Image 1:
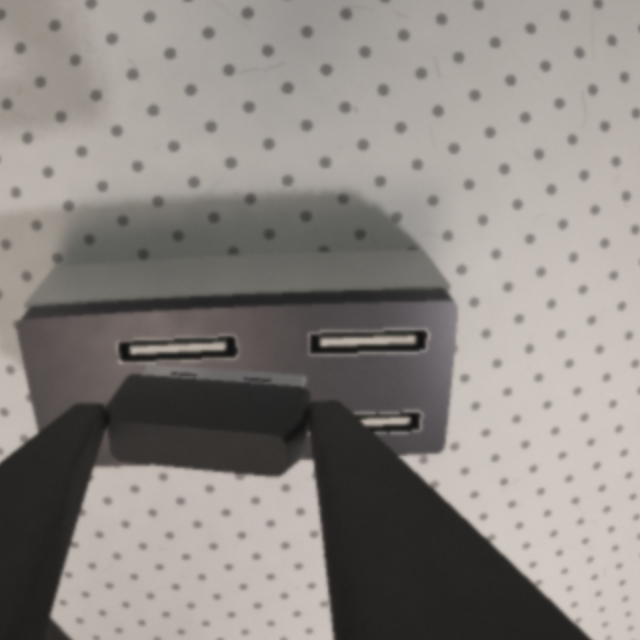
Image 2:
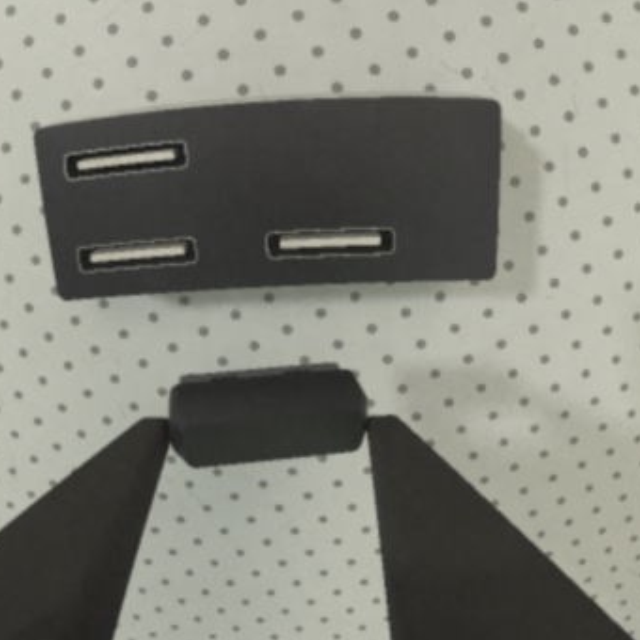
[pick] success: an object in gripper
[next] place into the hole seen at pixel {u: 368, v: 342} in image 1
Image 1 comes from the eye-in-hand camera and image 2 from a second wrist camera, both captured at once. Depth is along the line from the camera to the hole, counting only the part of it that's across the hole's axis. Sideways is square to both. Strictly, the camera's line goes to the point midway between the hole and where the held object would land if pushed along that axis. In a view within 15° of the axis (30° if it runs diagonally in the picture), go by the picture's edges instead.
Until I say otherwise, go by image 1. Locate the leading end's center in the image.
(224, 383)
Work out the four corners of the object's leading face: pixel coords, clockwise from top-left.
(144, 363), (307, 375), (306, 404), (147, 391)
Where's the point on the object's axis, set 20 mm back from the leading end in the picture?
(201, 434)
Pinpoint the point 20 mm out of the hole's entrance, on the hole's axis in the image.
(379, 373)
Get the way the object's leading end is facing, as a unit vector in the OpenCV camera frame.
[0.17, -0.49, 0.85]
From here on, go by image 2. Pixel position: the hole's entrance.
(135, 254)
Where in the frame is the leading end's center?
(259, 382)
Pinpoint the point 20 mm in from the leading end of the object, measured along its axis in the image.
(270, 426)
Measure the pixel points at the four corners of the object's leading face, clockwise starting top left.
(177, 375), (338, 360), (338, 389), (180, 404)
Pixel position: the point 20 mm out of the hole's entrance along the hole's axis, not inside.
(117, 275)
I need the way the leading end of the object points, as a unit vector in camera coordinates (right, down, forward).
[-0.19, -0.46, 0.87]
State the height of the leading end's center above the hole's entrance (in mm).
54 mm
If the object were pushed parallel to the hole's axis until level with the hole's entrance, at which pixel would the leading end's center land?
(273, 300)
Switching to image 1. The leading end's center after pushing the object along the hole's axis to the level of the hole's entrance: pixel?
(232, 293)
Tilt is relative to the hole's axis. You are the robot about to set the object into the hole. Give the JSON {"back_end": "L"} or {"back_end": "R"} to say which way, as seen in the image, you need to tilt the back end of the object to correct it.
{"back_end": "R"}
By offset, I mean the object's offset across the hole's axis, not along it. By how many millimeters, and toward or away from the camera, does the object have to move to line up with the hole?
21 mm away from the camera.
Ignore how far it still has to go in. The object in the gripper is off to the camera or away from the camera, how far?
To the camera, 21 mm.
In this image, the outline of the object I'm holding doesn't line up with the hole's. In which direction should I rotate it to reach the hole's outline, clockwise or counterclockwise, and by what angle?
Counterclockwise, 2°.
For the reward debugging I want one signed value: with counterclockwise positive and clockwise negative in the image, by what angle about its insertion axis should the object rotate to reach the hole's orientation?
2°
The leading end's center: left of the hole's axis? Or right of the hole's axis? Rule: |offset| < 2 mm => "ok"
left
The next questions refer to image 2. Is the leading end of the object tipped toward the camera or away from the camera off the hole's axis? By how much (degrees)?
away, 6°
